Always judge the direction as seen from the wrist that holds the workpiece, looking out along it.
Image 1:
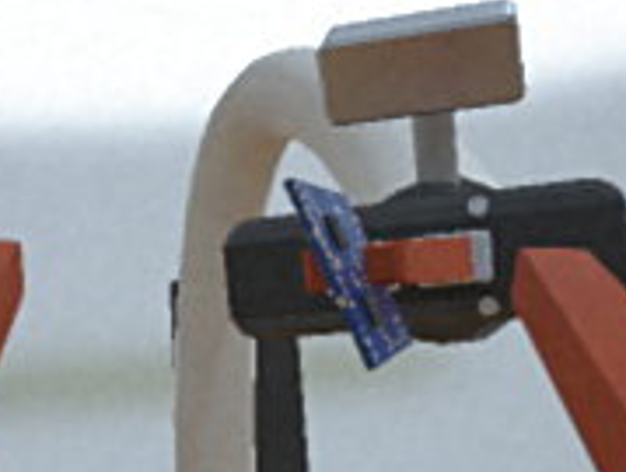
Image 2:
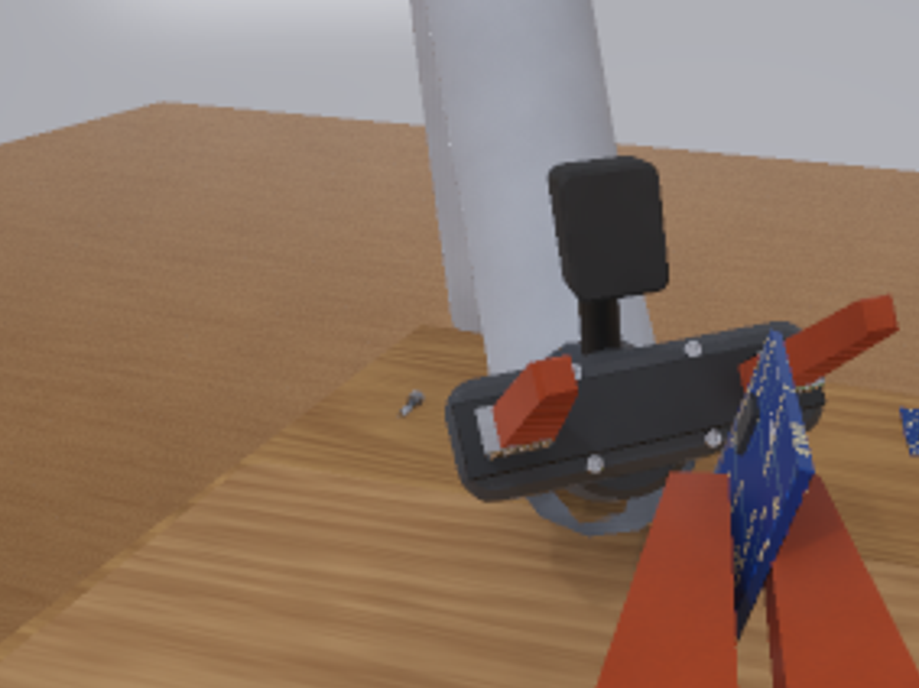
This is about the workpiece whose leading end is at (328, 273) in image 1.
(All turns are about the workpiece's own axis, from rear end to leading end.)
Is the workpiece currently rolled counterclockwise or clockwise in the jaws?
Clockwise
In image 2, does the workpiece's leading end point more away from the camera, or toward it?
Away
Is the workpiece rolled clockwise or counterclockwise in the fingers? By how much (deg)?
Clockwise, 19°
